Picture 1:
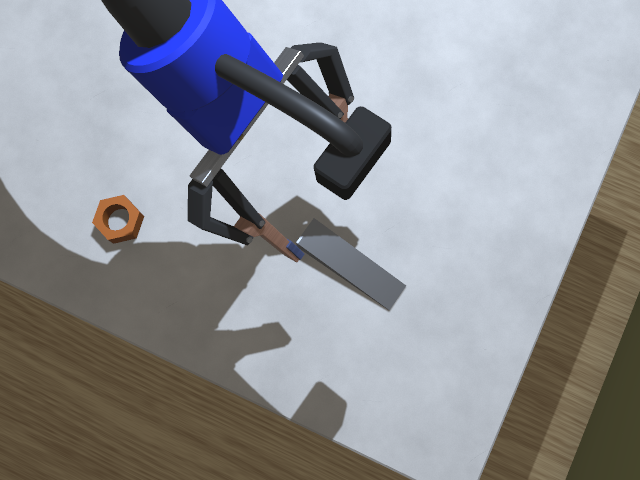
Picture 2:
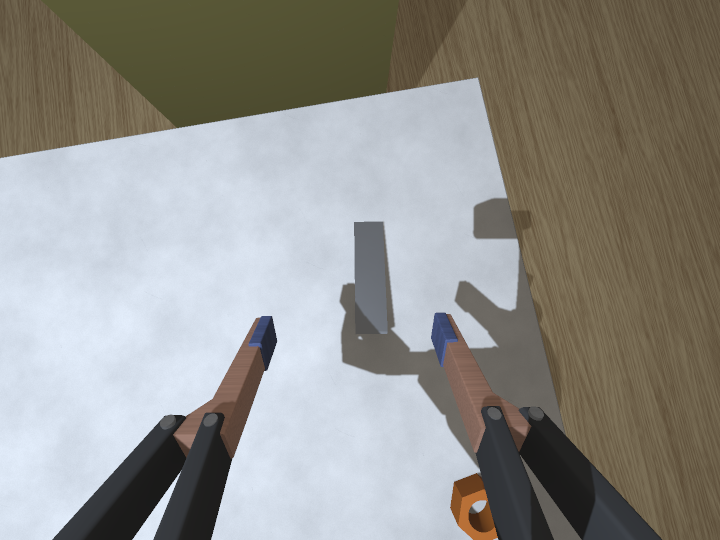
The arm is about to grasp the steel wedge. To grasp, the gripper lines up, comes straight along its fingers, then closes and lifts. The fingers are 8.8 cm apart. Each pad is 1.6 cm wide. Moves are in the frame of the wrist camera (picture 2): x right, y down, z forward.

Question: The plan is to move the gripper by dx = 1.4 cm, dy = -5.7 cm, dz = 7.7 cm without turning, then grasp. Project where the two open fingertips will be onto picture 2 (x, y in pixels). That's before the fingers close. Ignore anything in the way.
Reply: (319, 241) and (425, 239)

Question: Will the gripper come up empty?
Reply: Yes.

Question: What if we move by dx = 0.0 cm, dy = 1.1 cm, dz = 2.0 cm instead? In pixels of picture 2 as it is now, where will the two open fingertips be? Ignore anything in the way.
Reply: (284, 339) and (424, 337)

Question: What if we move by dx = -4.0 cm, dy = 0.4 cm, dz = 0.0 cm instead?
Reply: (204, 335) and (362, 332)

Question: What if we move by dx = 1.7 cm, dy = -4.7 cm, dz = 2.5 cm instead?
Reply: (312, 247) and (448, 245)

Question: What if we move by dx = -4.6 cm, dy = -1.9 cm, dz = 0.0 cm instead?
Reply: (192, 294) and (350, 291)

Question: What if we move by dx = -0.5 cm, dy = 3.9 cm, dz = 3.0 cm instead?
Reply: (281, 377) and (413, 374)

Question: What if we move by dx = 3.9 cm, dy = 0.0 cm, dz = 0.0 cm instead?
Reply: (345, 328) and (502, 325)

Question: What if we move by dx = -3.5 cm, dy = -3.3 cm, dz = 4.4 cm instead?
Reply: (244, 269) and (367, 267)
